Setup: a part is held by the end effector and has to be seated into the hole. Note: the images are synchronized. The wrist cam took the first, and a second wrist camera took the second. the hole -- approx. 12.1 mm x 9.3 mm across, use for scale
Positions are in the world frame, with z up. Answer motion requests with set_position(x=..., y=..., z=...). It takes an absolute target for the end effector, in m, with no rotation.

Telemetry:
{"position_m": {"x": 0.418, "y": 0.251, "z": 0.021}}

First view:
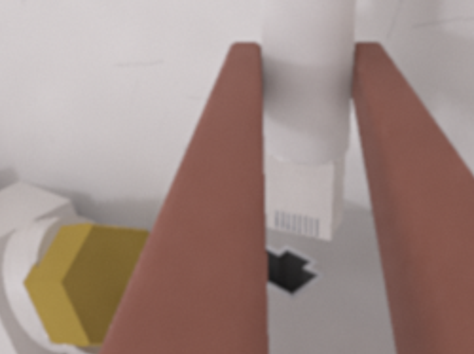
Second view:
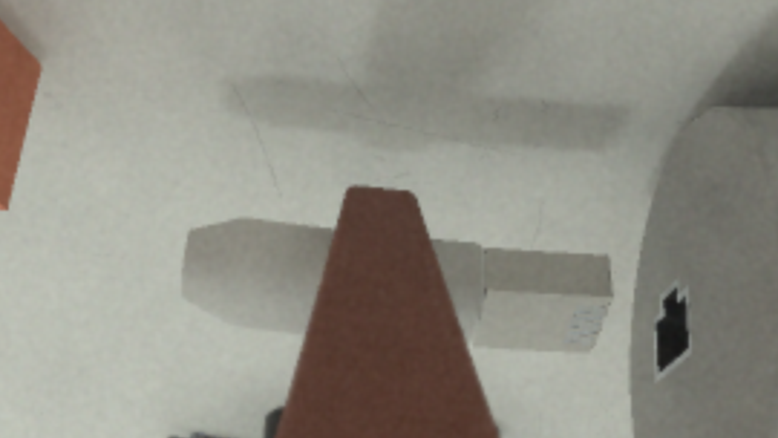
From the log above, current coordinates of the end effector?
{"x": 0.418, "y": 0.251, "z": 0.021}
